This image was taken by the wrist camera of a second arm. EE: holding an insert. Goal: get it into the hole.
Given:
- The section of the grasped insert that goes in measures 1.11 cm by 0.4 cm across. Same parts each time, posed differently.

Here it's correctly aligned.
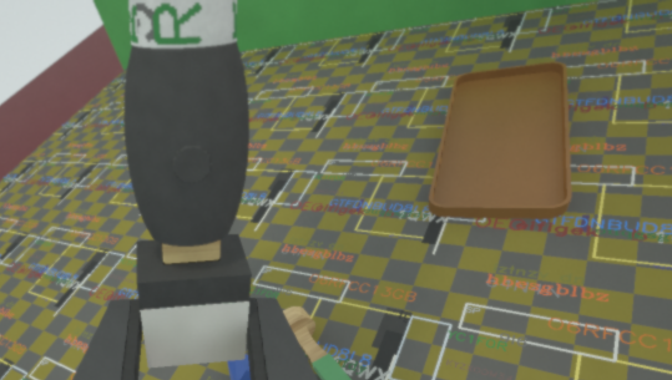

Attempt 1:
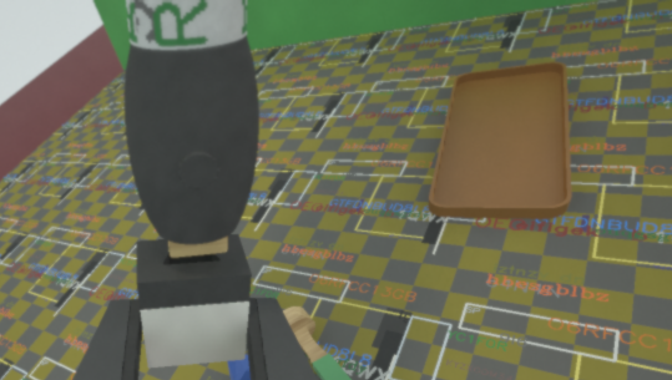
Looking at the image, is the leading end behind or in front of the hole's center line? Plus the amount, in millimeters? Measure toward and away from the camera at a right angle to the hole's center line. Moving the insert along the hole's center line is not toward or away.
In front, 0.4 mm

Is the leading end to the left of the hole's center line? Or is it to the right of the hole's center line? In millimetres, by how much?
Right, 1.4 mm

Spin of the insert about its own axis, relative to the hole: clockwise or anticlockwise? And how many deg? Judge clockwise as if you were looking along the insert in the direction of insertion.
0 degrees

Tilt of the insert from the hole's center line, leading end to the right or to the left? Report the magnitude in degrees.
Right, 1 degree

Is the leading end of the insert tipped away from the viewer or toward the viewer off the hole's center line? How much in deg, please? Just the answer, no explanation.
Away, 9 degrees

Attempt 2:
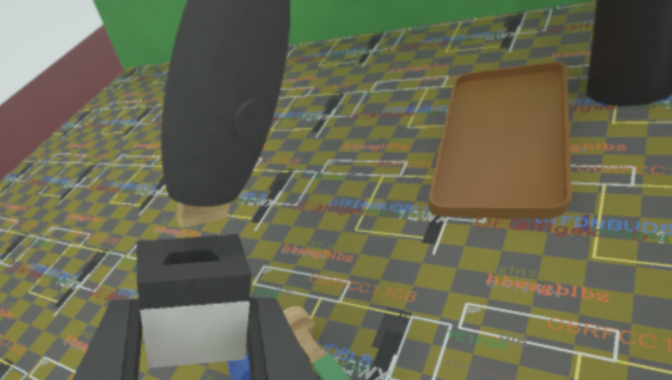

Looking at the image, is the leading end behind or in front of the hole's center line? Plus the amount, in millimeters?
Behind, 3.5 mm

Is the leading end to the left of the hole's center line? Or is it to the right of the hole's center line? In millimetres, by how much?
Right, 1.7 mm

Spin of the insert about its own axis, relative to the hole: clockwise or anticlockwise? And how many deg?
Anticlockwise, 28 degrees

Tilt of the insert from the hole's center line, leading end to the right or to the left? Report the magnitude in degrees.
Left, 11 degrees

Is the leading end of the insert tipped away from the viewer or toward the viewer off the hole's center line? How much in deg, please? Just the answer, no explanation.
Away, 2 degrees

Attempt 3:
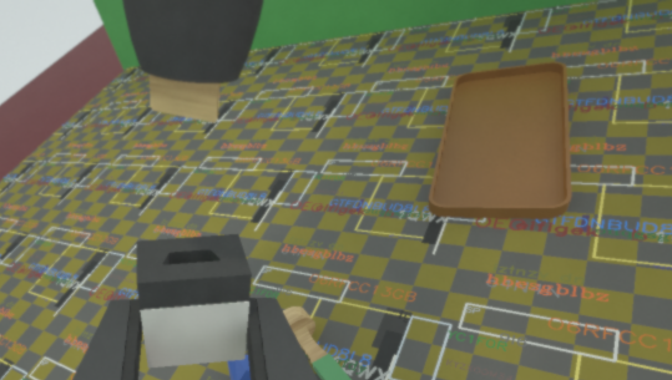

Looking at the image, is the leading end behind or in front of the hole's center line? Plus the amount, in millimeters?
In front, 2.1 mm

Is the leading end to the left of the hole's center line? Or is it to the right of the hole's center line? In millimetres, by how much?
Right, 0.2 mm

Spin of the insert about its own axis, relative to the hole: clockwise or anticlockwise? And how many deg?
Clockwise, 32 degrees

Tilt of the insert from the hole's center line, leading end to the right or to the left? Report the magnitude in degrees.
Left, 3 degrees

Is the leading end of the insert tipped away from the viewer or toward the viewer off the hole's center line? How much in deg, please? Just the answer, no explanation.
Away, 1 degree

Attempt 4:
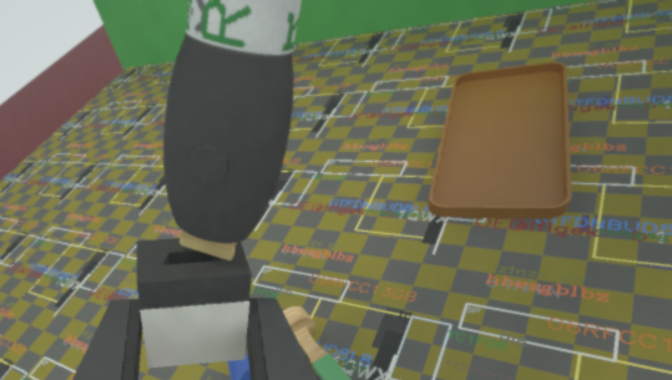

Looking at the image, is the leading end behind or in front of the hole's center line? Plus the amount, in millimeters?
Behind, 1.8 mm

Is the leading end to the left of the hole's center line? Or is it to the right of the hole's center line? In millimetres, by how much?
Right, 3.5 mm

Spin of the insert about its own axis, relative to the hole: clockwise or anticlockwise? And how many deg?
Clockwise, 26 degrees

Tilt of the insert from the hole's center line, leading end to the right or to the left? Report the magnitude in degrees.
Left, 6 degrees

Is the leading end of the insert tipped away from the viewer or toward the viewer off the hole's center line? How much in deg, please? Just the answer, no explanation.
Away, 6 degrees

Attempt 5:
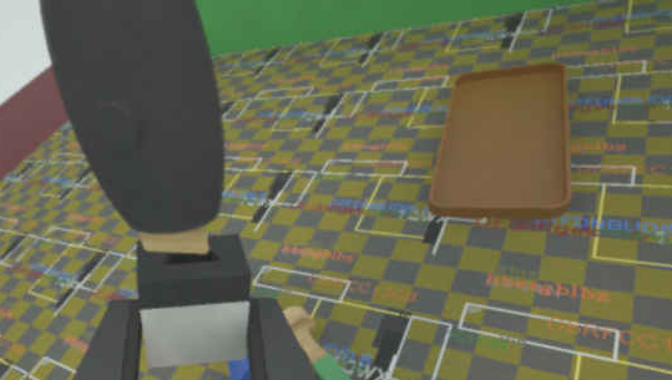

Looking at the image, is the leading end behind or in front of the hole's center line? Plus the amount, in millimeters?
In front, 12.5 mm

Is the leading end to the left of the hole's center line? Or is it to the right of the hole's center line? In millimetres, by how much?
Left, 1.9 mm

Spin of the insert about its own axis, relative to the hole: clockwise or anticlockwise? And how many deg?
Clockwise, 25 degrees

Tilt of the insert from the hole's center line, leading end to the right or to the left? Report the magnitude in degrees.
Right, 10 degrees

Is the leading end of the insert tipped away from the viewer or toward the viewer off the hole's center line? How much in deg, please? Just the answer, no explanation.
Away, 1 degree

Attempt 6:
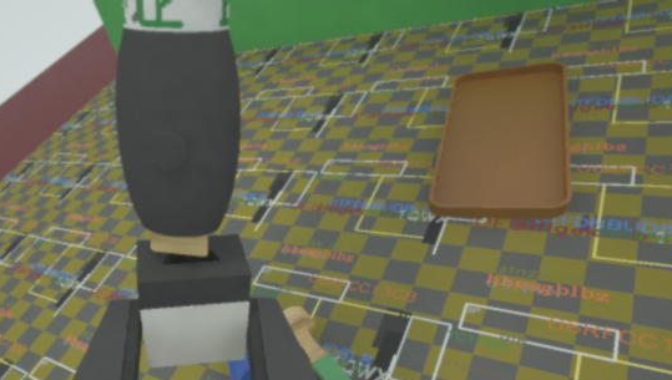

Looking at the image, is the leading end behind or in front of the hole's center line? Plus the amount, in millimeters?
Behind, 0.2 mm

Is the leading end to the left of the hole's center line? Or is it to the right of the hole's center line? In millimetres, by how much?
Left, 1.9 mm

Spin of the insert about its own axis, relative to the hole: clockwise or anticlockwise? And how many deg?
Clockwise, 16 degrees

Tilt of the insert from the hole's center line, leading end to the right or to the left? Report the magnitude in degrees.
Left, 1 degree

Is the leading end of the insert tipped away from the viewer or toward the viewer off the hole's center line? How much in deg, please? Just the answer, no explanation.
Toward, 1 degree

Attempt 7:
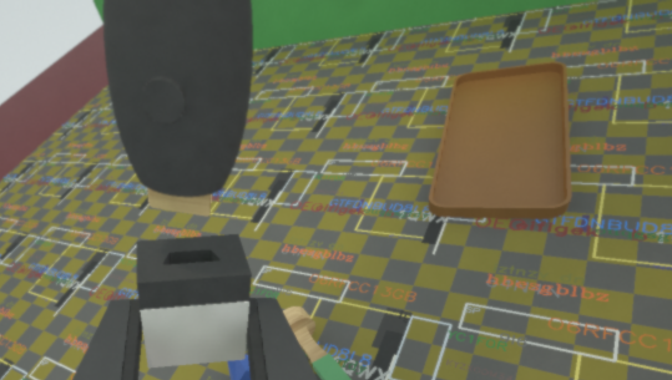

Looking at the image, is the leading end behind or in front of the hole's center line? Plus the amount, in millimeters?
In front, 1.4 mm

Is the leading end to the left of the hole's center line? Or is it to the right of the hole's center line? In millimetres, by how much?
Left, 1.4 mm

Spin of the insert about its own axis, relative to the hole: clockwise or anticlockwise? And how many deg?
Clockwise, 20 degrees

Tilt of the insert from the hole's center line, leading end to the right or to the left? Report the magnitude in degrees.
Left, 1 degree

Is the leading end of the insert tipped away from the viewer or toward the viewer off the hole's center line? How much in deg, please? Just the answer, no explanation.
Away, 9 degrees
